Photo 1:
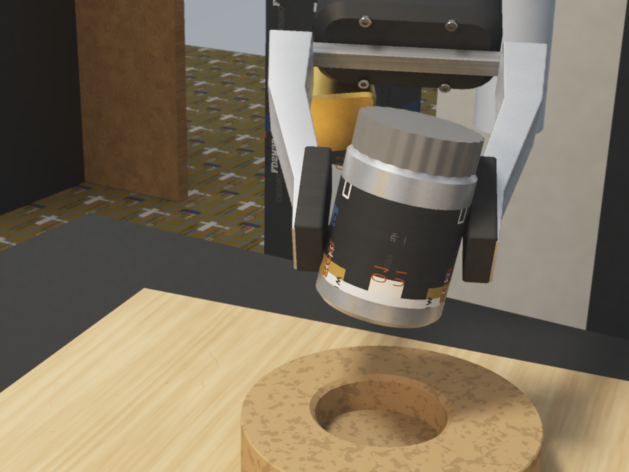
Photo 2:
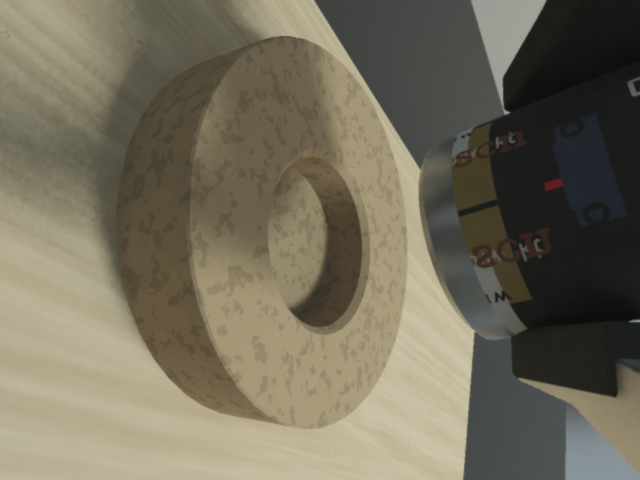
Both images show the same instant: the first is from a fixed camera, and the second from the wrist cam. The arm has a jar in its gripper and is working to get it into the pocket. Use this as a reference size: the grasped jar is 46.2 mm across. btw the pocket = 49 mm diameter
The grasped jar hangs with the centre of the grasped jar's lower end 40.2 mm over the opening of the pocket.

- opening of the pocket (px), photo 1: [381, 408]
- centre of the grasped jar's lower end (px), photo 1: [377, 303]
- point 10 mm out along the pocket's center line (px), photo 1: [382, 384]
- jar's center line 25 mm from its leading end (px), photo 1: [393, 238]
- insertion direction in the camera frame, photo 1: [-0.02, 0.93, 0.36]
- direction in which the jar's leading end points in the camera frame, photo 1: [-0.21, 0.93, 0.29]
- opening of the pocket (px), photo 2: [327, 240]
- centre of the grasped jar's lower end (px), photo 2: [462, 240]
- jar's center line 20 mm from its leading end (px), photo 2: [553, 215]
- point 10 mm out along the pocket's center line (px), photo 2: [357, 238]
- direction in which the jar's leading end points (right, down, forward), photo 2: [-0.78, 0.26, 0.57]
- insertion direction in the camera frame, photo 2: [-0.83, 0.06, 0.55]
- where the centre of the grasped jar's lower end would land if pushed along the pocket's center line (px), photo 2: [317, 249]
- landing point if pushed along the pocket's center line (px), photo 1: [372, 401]
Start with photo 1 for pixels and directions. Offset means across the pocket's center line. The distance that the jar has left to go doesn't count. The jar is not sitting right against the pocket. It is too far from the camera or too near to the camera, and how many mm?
Too far from the camera, by 4.6 mm.
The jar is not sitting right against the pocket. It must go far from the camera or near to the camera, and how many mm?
Near to the camera, by 4.6 mm.
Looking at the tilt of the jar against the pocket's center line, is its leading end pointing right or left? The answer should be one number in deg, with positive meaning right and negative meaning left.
-10.5
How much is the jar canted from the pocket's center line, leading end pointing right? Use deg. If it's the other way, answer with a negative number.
-10.5
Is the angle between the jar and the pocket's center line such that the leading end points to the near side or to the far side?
near side
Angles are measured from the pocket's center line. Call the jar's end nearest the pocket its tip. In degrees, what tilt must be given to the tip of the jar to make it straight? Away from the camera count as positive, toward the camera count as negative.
+4.7°
